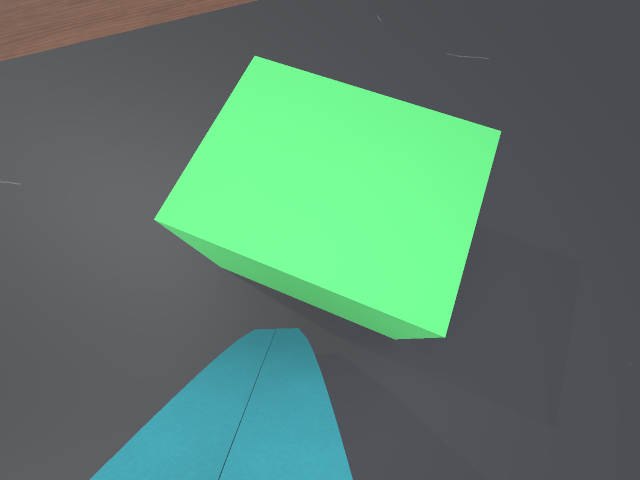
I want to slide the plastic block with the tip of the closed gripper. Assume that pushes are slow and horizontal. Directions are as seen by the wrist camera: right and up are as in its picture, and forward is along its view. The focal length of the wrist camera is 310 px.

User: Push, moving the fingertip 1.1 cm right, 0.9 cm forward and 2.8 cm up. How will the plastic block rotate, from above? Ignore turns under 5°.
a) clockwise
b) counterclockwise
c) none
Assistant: c

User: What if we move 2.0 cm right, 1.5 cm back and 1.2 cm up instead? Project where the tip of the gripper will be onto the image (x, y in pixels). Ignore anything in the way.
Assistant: [335, 328]
